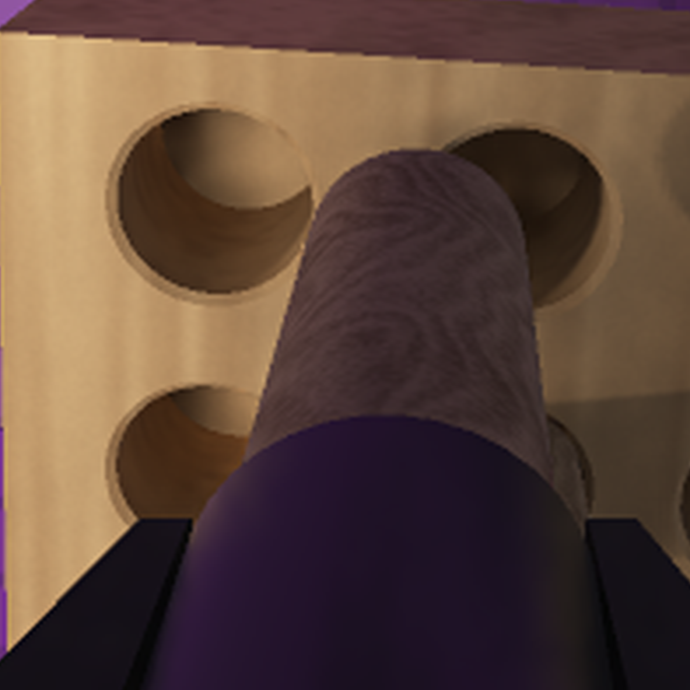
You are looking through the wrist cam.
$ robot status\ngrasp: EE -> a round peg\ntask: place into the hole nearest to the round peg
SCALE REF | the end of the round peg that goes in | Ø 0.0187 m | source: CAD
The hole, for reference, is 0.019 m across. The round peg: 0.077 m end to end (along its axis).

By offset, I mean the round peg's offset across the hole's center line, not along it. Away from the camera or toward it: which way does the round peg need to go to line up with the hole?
away
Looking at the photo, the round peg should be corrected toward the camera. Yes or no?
No
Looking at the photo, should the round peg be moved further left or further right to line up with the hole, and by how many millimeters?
Further right, 9.0 mm
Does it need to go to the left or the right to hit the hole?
right
